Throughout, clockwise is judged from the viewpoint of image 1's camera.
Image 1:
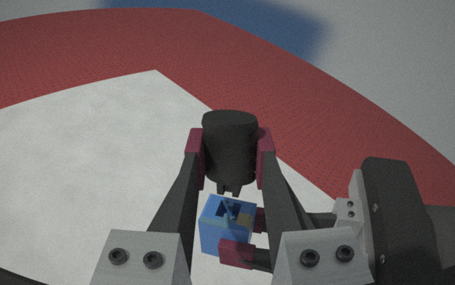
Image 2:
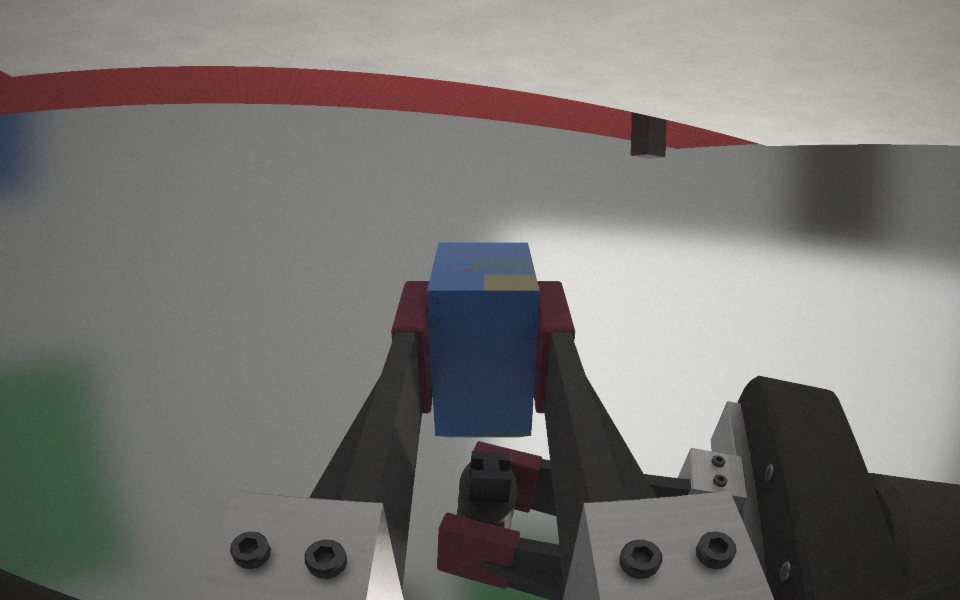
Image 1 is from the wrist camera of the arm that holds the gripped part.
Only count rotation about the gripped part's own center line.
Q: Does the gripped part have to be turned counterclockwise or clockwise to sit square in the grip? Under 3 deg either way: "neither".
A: Counterclockwise
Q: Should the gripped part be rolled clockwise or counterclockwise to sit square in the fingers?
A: Counterclockwise
